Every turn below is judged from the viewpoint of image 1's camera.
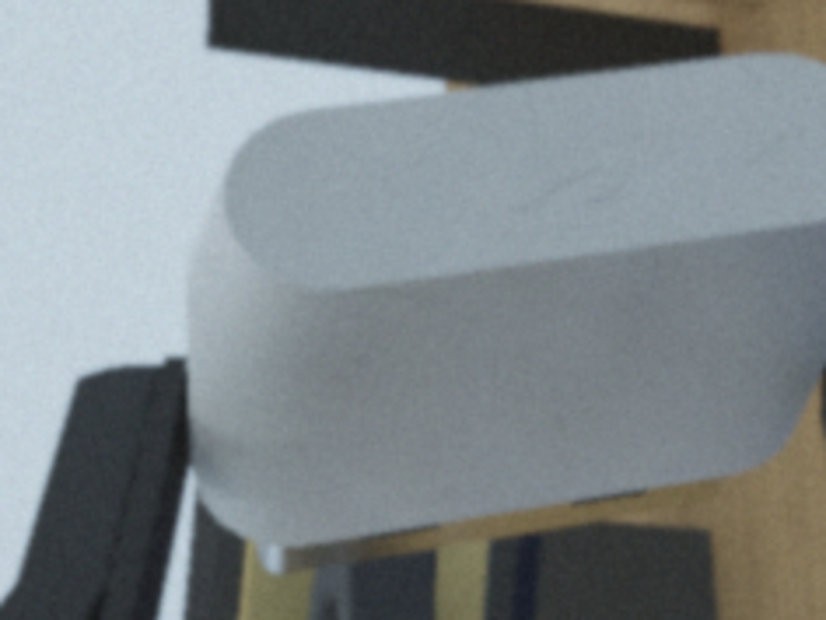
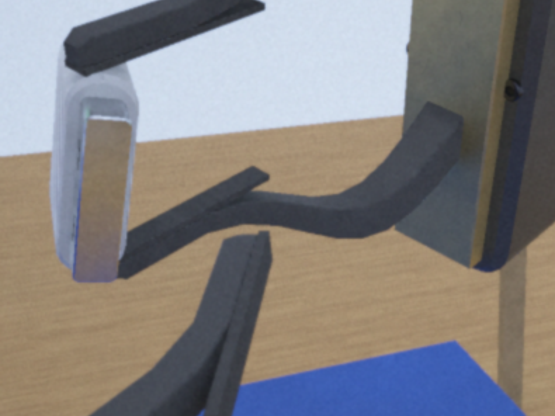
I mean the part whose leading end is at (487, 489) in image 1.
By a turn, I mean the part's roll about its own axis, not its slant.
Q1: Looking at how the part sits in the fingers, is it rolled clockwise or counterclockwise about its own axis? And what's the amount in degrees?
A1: 11.7° counterclockwise
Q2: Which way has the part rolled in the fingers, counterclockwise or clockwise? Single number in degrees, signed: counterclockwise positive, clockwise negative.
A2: 11.7
